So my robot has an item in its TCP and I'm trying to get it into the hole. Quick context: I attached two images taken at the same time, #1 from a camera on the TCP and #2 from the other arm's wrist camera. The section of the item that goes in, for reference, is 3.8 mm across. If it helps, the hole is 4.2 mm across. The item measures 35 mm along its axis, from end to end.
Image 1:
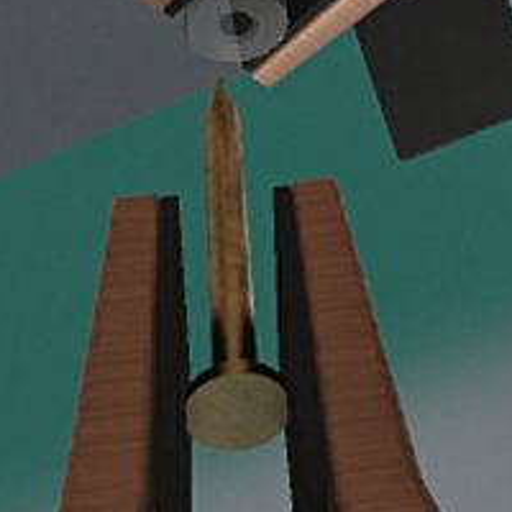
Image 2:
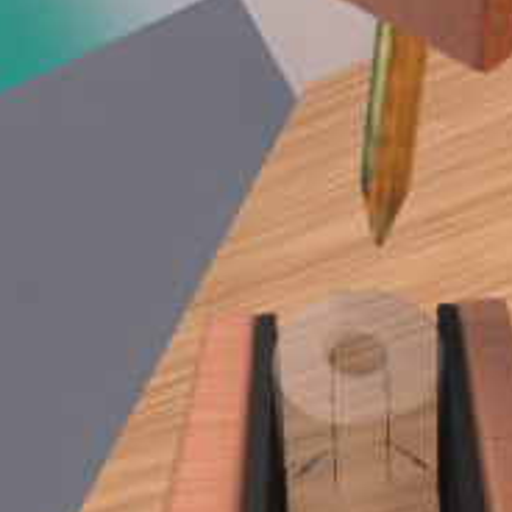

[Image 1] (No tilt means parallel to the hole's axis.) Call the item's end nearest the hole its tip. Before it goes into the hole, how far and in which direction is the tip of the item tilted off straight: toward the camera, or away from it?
9° away from the camera

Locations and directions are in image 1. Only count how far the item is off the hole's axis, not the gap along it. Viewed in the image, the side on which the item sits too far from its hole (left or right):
Left

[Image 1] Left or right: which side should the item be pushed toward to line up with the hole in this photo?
right

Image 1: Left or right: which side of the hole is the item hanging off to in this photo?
left
